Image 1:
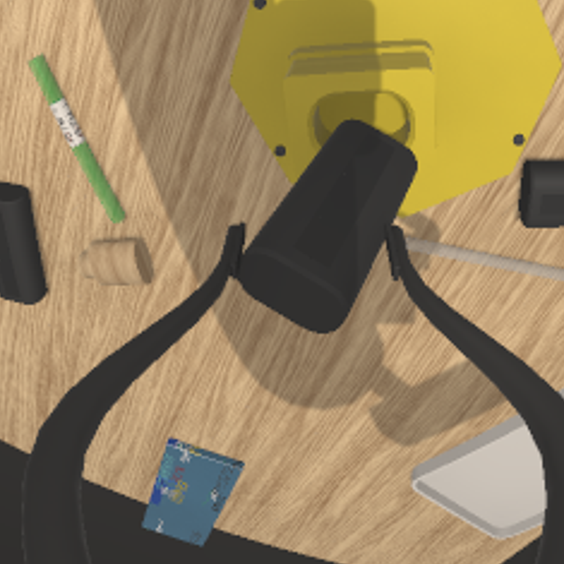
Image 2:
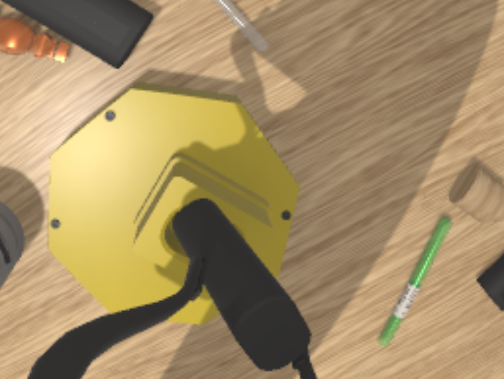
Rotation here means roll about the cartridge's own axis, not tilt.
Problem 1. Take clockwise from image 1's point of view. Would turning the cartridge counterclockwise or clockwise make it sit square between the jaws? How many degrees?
21° counterclockwise
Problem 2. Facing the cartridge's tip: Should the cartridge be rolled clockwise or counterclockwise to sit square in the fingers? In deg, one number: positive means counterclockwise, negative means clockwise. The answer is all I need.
-21
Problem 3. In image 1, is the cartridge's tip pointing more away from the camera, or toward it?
away
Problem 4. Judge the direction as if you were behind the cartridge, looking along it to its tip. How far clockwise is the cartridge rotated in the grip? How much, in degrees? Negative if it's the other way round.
21
